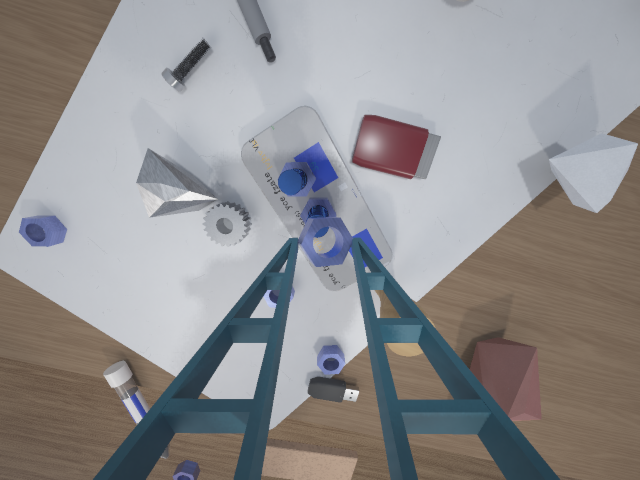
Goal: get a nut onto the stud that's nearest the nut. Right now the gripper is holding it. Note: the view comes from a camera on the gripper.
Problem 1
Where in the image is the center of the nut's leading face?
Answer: (321,239)
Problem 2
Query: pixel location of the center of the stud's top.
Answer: (317,226)
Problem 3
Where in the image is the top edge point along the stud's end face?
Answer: (316,215)
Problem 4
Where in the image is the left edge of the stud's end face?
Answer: (305,226)
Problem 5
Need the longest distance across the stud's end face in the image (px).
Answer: 23 px
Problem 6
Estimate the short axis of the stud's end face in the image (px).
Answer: 23 px
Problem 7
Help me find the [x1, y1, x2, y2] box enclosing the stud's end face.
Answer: [305, 215, 328, 237]
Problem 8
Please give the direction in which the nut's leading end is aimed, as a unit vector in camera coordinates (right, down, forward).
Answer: [-0.26, -0.13, 0.96]
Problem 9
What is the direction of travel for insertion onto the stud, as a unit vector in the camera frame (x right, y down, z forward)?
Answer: [0.00, -0.29, 0.96]
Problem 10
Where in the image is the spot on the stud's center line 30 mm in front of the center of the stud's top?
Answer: (314,245)
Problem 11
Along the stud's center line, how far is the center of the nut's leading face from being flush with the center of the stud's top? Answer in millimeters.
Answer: Unclear when looking along the axis: roughly 4 to 17 mm. A side view would settle it.
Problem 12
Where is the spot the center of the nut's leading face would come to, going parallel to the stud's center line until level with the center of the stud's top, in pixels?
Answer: (322,231)
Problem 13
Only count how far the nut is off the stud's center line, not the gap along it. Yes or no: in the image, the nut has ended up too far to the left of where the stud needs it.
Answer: No
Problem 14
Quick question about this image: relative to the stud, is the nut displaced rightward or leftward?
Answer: It's displaced rightward.
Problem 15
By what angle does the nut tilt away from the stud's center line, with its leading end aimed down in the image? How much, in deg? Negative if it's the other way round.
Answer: +9
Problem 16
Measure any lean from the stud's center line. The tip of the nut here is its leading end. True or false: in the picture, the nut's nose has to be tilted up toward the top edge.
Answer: True
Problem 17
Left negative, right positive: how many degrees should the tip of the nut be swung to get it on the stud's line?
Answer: 16°
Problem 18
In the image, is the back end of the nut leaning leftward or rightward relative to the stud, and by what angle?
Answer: Rightward, 16°
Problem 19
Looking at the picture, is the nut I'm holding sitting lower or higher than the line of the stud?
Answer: lower
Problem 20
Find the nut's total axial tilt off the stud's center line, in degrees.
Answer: 18°
